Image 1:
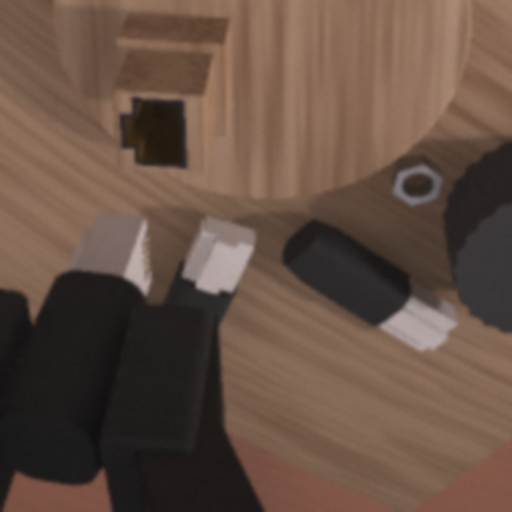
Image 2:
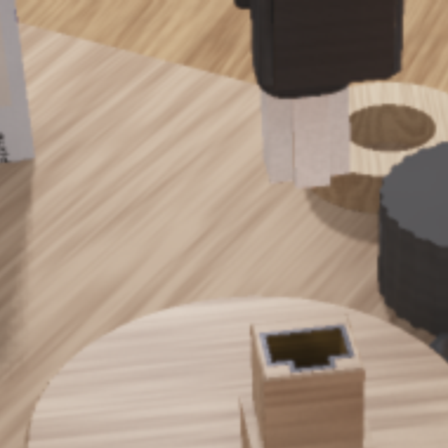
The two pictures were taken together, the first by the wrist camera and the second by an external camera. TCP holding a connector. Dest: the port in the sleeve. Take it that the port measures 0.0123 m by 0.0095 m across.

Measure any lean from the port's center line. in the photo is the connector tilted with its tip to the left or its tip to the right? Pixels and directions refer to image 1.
right

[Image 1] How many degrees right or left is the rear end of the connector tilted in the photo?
3° left.
